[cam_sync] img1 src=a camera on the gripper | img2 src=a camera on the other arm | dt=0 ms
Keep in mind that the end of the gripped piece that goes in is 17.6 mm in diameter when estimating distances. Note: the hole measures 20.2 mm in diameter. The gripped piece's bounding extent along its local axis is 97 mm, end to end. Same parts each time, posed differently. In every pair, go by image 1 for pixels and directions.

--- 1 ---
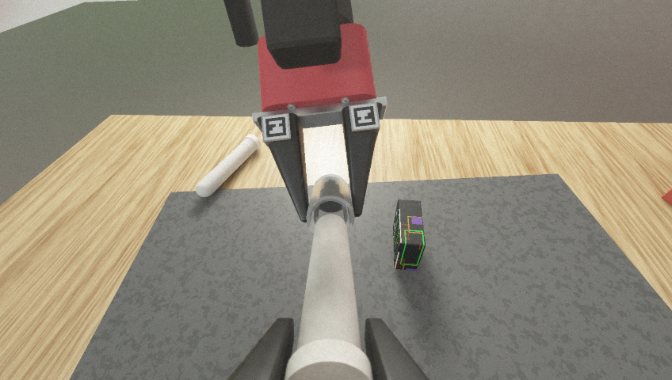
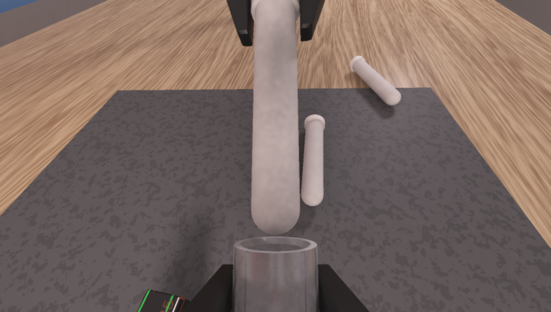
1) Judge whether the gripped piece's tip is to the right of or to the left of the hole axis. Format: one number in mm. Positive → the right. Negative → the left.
0

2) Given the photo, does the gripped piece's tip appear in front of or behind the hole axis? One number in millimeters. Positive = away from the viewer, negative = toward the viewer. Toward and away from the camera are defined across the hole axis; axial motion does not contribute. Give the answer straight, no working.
2

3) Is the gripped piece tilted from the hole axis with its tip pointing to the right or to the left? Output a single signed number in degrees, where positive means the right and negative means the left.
0

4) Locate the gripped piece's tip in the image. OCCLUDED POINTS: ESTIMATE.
(330, 223)

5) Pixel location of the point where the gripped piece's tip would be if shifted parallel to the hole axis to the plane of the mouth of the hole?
(330, 221)

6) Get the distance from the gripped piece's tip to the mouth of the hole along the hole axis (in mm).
3 mm

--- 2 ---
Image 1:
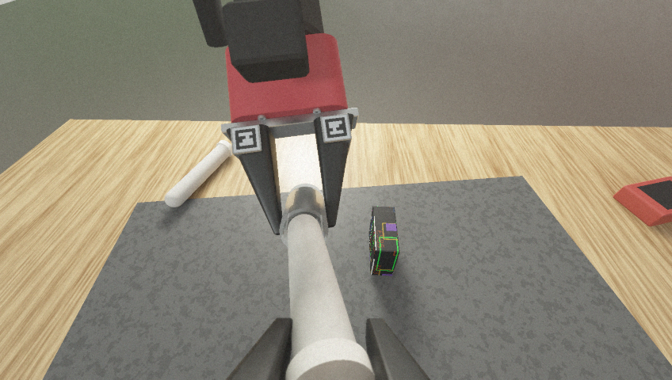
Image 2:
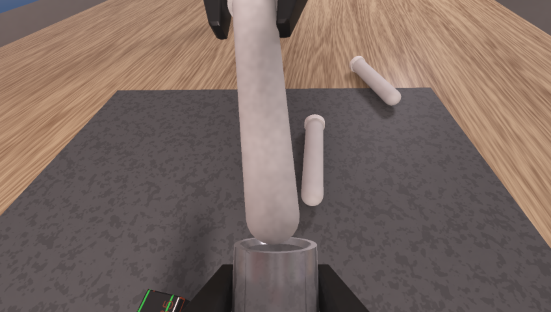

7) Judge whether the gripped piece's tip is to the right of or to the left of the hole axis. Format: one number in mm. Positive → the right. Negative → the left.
-1

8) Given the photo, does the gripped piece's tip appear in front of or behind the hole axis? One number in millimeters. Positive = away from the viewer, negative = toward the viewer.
-5

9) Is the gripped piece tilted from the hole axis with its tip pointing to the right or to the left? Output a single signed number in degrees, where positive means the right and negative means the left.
-5

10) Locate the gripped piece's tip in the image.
(302, 223)

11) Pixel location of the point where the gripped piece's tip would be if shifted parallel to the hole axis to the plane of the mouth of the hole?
(302, 223)

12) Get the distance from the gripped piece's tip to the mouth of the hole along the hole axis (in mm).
1 mm

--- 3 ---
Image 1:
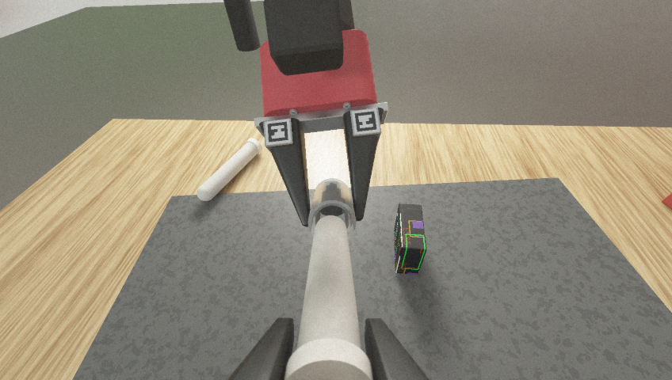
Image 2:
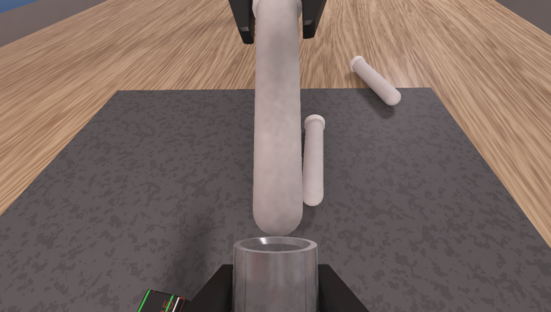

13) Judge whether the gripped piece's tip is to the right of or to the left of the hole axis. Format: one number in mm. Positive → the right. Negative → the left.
-1

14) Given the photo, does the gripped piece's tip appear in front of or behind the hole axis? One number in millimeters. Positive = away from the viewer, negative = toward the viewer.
0

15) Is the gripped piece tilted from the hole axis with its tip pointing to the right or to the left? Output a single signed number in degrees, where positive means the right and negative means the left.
0

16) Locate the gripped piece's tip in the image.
(330, 225)

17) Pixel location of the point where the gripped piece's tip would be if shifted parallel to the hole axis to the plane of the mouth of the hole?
(330, 223)

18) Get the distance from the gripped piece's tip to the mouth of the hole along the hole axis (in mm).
2 mm

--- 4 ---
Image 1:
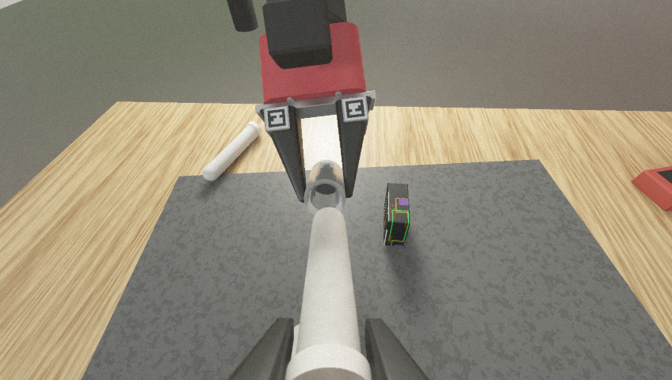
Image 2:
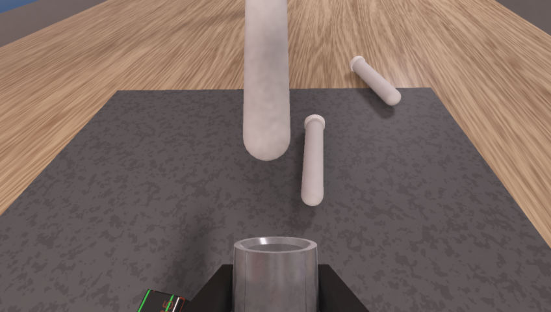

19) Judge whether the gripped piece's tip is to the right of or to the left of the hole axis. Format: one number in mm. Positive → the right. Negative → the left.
3

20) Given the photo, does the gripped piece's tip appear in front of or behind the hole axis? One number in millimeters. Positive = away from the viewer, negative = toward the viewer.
-1

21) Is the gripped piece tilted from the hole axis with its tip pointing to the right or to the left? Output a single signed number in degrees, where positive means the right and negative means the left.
-1

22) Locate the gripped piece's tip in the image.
(328, 216)

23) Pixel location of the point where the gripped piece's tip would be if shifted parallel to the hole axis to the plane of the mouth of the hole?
(329, 197)

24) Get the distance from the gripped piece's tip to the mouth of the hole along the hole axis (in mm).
29 mm
